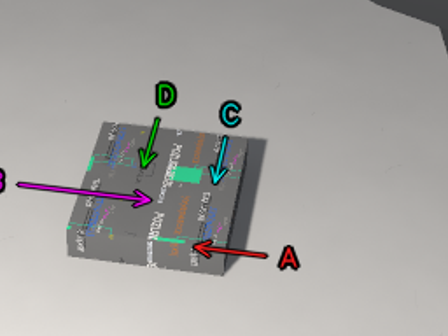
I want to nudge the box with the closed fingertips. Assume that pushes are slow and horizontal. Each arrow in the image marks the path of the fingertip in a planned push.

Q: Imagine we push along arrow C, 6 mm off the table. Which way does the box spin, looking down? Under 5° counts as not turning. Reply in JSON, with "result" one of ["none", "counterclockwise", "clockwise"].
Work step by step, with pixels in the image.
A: The push goes from [225, 137] to [215, 181].
In the image, it goes mostly down.
The center of mass is at [160, 195]. Projected to the push's height, it's at [160, 201].
The push's line passes right of the center of mass.
Pushing down, right of the center of mass, turns it clockwise.
Answer: {"result": "clockwise"}
